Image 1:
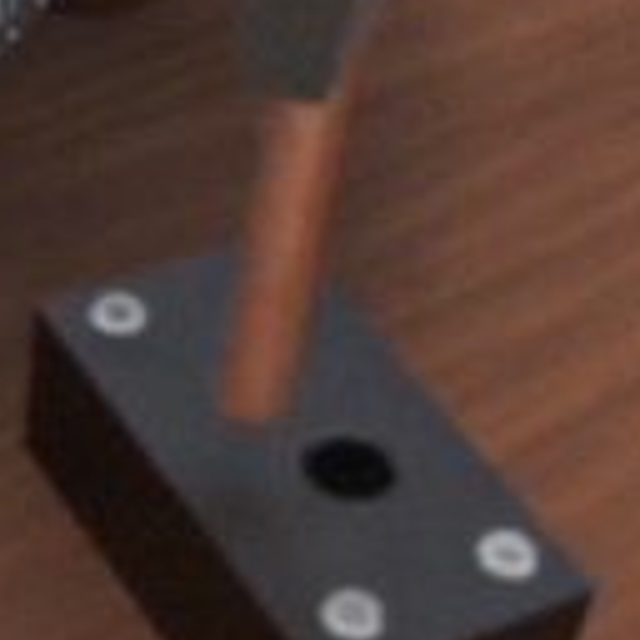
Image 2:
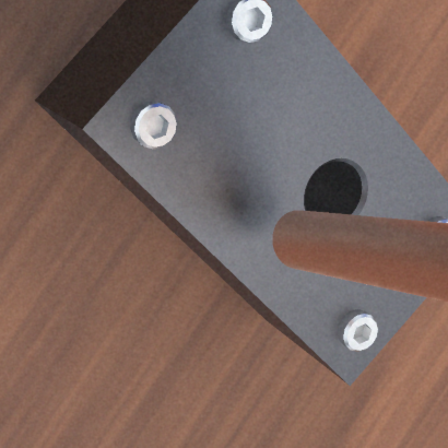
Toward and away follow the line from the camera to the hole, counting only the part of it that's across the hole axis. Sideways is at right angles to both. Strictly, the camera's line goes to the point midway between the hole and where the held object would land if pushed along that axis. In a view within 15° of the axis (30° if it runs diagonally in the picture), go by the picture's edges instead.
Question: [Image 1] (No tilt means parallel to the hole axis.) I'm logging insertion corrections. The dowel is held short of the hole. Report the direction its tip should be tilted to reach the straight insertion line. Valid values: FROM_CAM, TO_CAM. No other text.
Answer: FROM_CAM

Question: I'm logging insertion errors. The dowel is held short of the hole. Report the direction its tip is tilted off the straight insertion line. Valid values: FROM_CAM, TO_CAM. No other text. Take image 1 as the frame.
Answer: TO_CAM

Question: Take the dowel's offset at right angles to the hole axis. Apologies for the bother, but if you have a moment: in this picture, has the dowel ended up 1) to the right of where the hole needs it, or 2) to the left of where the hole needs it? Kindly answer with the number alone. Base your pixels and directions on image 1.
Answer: 2

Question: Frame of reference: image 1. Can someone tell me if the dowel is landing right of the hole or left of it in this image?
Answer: It's landing left of it.

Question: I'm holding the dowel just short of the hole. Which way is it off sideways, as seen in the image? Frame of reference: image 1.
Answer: Left.
